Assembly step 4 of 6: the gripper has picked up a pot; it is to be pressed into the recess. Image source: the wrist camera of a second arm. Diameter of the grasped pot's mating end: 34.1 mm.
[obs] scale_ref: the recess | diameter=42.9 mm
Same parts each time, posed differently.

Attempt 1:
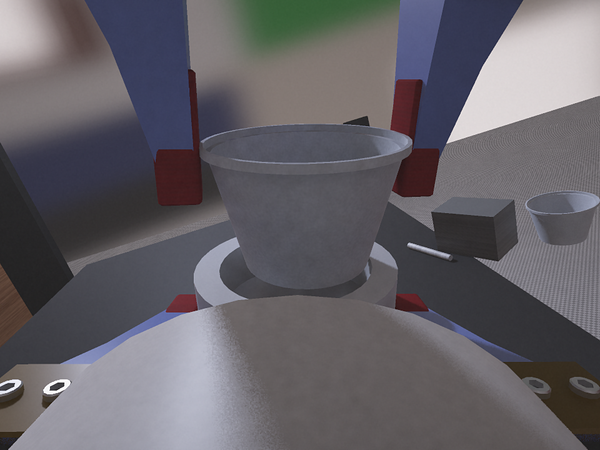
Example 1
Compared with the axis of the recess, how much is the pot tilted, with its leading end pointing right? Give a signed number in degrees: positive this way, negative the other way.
0

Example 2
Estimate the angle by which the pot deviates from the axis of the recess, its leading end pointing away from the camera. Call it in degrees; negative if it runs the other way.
2
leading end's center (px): [306, 255]

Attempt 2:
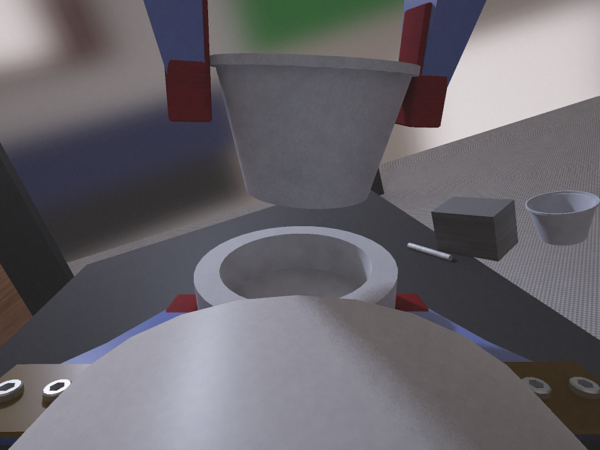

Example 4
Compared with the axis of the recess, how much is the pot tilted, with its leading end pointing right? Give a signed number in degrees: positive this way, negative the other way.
-4

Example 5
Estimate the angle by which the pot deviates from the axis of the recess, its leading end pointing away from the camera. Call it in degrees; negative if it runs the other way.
-1
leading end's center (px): [307, 189]

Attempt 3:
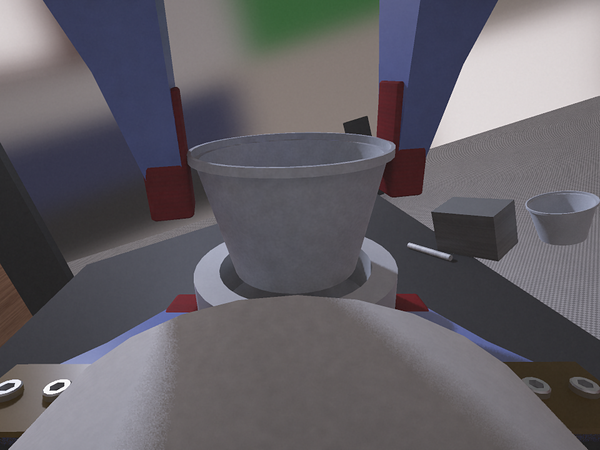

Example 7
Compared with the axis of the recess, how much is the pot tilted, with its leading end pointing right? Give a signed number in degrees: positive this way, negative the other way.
0

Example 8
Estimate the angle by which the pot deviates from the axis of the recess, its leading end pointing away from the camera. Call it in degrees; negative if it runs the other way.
0
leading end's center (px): [295, 261]

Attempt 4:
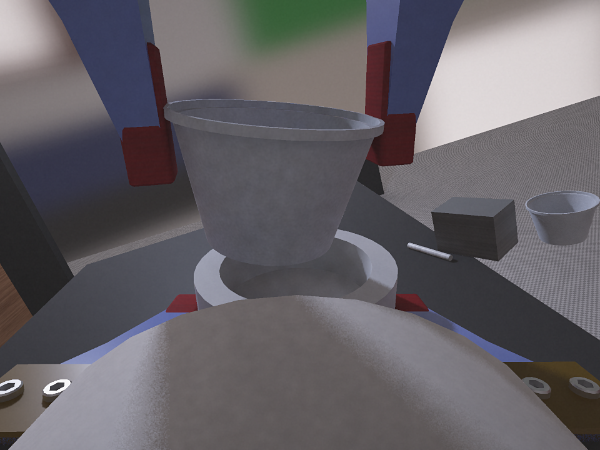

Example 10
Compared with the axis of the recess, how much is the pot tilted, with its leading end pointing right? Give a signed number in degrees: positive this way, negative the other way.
-6

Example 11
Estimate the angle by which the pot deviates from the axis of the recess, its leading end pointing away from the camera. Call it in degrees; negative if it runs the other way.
2
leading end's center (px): [270, 234]

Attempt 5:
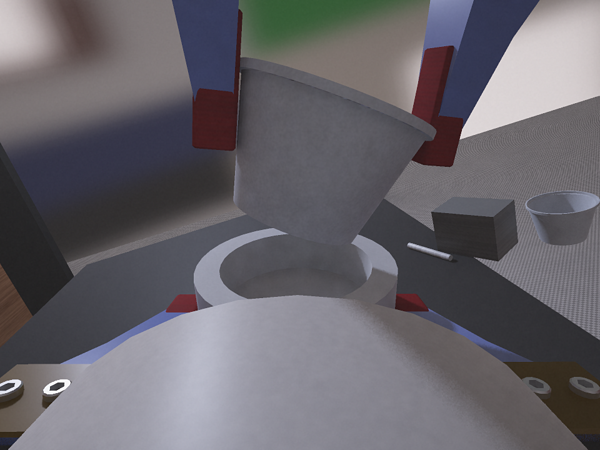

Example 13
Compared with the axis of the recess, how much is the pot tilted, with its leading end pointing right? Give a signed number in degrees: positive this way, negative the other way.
-21

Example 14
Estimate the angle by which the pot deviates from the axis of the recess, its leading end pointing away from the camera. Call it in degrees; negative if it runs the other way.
-6
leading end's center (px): [294, 217]

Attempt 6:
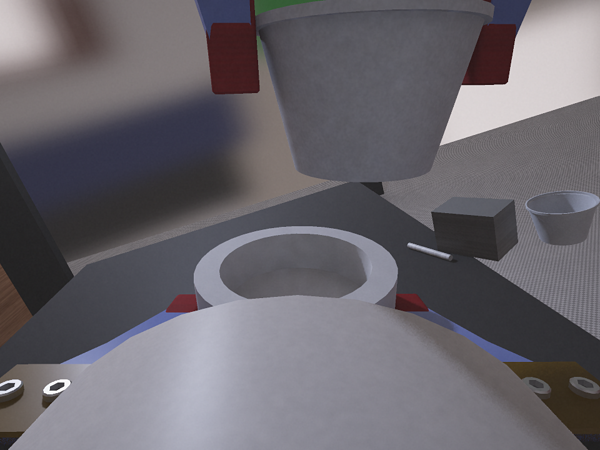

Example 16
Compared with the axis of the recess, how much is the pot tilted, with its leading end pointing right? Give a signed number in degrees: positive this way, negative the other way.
0

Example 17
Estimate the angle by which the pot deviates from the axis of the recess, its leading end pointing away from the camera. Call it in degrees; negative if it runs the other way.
0
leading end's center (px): [361, 165]

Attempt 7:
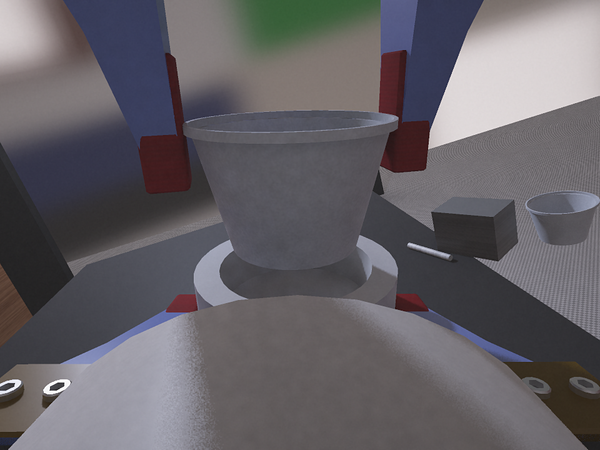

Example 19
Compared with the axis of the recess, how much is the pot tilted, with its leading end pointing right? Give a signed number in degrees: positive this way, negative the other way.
0

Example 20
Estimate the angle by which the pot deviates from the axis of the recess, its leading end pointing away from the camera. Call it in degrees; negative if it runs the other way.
0
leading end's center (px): [294, 240]

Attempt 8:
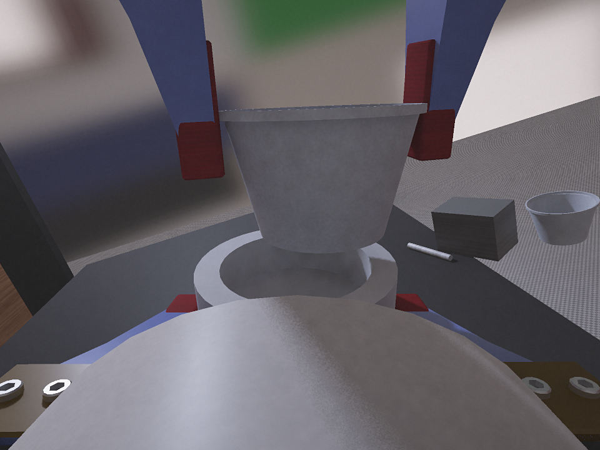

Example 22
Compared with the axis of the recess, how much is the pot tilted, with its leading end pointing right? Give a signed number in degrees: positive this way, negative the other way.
1

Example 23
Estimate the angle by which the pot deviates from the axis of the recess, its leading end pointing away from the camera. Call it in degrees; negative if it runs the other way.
-3
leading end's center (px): [322, 229]
